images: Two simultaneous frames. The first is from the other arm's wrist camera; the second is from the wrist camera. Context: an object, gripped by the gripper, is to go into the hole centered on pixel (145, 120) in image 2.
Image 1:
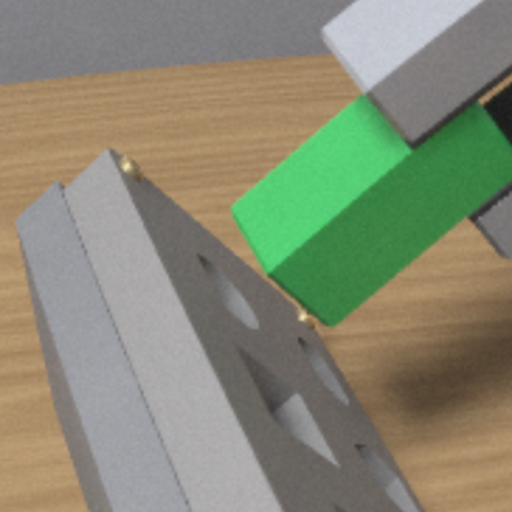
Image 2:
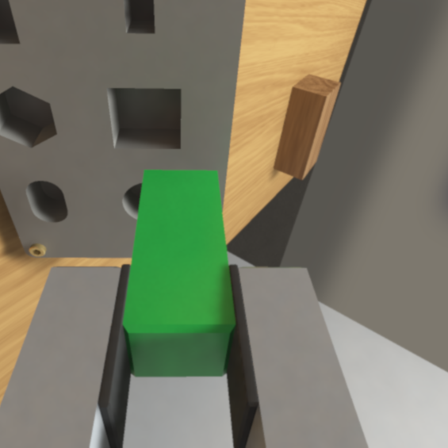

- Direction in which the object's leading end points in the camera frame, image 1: [-0.76, 0.63, 0.18]
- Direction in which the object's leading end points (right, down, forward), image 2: [-0.01, -0.60, 0.80]
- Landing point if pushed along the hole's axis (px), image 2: (180, 165)
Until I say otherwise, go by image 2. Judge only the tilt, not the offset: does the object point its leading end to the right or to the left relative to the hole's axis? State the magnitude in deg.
0°
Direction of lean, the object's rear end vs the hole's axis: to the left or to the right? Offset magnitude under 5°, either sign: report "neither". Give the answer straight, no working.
neither
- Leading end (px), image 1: (277, 270)
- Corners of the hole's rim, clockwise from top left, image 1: (233, 342), (298, 391), (340, 468), (274, 421)
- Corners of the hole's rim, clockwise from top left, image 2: (106, 87), (181, 88), (180, 149), (114, 148)
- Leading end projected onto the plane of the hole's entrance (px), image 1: (221, 319)
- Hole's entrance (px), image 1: (287, 405)
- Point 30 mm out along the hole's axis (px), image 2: (134, 192)
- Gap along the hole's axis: 13 mm
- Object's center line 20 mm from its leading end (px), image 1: (366, 195)
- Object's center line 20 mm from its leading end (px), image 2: (180, 251)
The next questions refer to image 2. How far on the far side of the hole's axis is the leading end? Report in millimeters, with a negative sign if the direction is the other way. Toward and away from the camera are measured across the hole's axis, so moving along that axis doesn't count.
15
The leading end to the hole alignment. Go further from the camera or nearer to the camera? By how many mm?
15 mm nearer
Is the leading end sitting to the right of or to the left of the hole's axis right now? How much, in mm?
11 mm right
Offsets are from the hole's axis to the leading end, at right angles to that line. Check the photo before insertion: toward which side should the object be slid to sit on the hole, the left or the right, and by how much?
The left, 11 mm
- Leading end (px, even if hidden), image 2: (180, 194)
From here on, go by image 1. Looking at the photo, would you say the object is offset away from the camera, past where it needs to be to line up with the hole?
Yes
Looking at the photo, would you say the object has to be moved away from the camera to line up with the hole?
No
